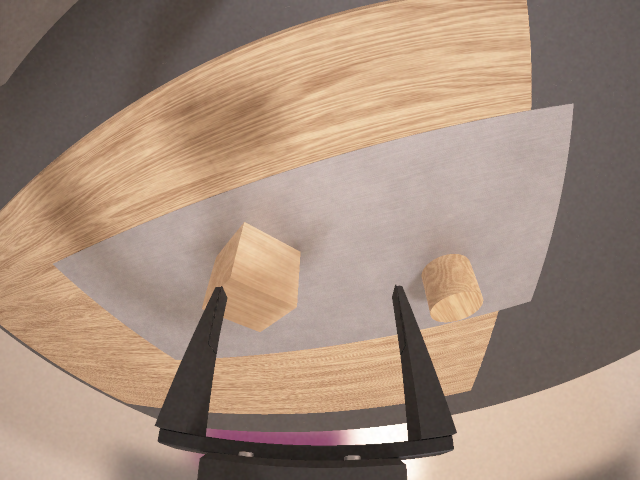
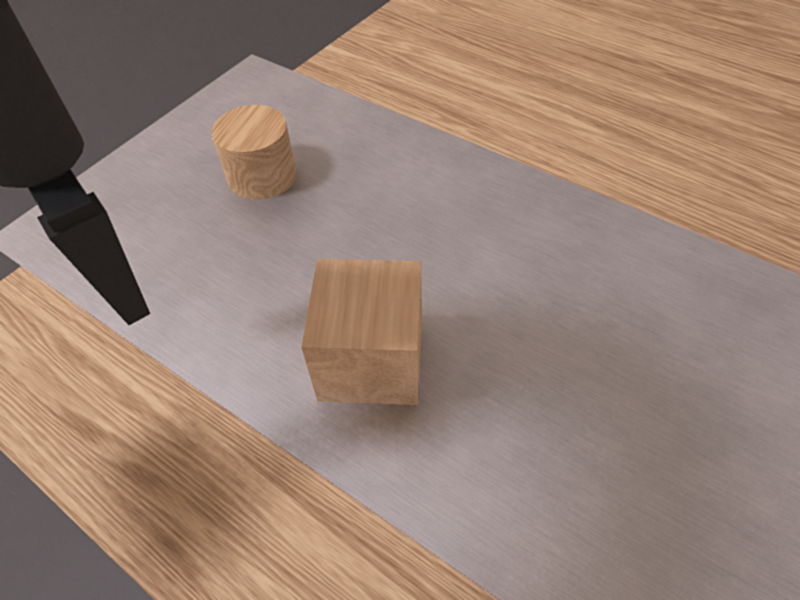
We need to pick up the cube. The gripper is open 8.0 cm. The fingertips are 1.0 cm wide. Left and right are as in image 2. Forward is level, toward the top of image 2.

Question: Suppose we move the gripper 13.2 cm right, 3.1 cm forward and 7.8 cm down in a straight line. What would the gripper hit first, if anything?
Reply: The cube
